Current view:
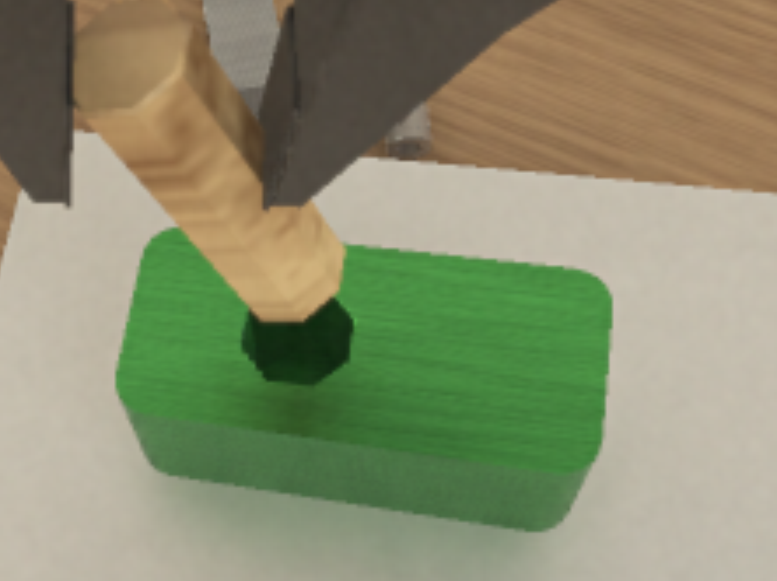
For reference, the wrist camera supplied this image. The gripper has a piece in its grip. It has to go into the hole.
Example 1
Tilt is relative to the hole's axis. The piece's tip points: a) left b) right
b
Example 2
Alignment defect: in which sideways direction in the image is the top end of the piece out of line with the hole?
Left
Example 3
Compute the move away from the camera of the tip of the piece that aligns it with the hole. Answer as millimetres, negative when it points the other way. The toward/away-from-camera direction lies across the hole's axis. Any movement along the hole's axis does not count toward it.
0.3
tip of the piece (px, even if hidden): (291, 272)
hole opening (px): (297, 333)
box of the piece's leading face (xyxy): [243, 227, 341, 317]
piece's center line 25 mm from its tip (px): (225, 186)
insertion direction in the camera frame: [0.19, 0.40, 0.90]
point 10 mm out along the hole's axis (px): (294, 306)
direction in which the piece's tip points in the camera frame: [0.46, 0.39, 0.80]
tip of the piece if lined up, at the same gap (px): (291, 270)
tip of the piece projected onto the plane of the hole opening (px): (297, 334)
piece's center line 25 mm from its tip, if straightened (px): (282, 182)
